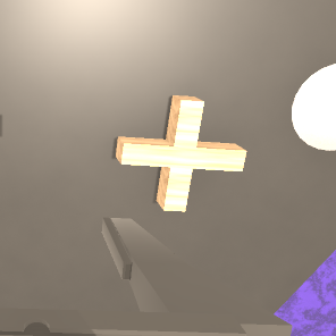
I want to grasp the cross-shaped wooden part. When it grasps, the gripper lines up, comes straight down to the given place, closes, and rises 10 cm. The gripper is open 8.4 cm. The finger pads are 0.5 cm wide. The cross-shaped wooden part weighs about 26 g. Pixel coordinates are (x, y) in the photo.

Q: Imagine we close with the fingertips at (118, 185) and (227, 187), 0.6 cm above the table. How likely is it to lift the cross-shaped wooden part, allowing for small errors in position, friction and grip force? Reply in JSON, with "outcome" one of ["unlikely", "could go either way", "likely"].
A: {"outcome": "likely"}
